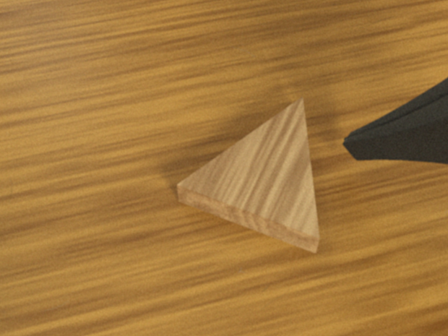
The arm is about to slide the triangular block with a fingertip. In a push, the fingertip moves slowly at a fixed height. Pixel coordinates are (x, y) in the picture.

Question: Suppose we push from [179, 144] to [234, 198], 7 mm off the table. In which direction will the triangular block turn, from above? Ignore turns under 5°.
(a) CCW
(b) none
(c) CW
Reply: a
